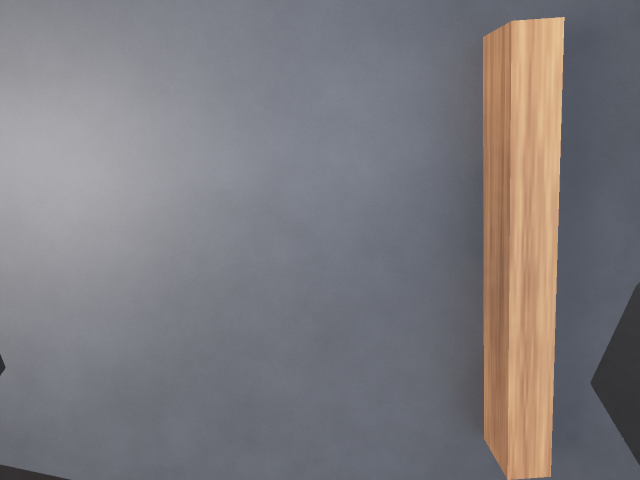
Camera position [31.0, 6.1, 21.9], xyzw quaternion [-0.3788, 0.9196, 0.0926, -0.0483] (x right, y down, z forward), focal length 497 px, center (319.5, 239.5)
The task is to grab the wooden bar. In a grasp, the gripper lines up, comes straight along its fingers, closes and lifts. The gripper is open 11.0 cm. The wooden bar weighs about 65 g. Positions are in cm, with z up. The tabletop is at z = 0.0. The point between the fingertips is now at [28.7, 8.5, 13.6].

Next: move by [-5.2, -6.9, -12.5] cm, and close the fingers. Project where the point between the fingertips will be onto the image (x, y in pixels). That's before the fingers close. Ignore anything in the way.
[511, 184]

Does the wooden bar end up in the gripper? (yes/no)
yes

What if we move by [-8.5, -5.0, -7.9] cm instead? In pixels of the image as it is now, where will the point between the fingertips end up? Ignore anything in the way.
[584, 305]

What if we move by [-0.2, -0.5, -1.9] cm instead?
[328, 283]

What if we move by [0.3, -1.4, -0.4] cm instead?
[349, 254]

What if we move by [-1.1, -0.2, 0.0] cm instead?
[355, 361]

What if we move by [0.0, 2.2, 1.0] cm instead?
[208, 441]

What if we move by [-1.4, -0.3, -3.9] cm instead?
[350, 297]
